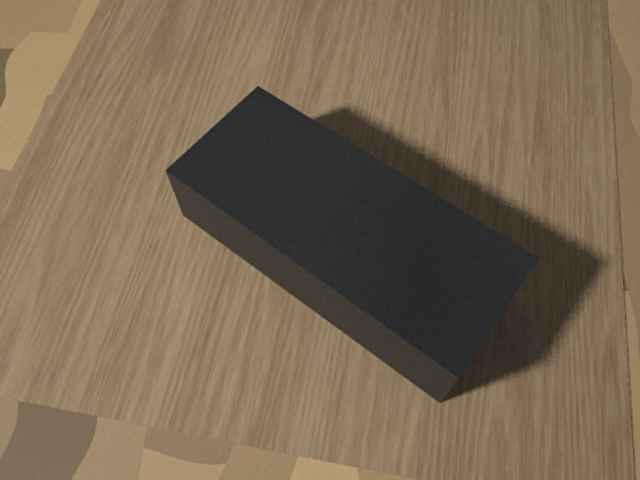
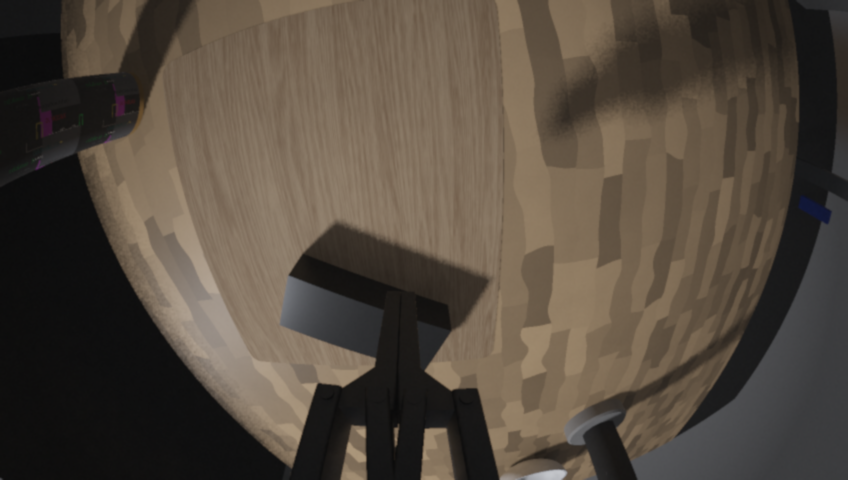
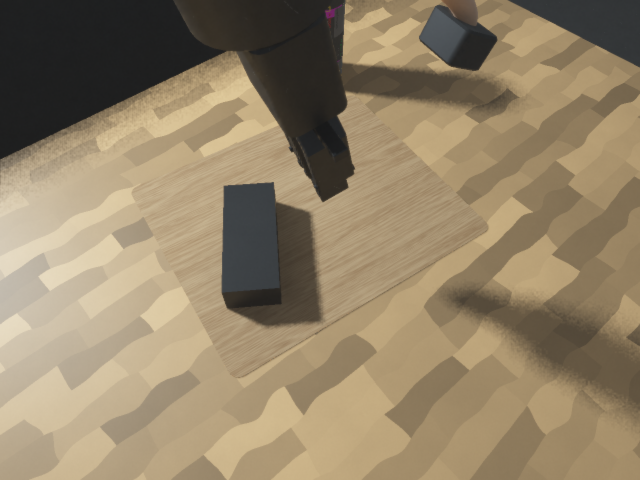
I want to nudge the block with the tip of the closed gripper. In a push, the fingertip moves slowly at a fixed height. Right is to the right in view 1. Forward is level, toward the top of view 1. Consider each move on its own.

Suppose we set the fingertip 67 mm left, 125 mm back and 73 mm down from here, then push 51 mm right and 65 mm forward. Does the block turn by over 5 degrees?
Yes

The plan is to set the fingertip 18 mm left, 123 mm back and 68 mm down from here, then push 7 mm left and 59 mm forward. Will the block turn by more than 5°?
Yes.

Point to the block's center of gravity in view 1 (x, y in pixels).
[343, 234]

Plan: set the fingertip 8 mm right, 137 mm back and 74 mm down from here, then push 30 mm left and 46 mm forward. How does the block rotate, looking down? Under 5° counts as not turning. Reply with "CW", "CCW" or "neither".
neither

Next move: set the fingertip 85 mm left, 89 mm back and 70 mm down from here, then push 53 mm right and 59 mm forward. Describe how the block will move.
It slides, and turns clockwise by about 40° (seen from above).

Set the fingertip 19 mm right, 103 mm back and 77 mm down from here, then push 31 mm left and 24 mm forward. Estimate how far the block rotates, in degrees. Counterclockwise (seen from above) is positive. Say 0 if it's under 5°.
0

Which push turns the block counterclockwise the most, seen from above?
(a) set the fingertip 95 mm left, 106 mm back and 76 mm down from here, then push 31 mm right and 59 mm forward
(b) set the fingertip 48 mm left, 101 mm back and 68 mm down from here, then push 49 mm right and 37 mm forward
(b)
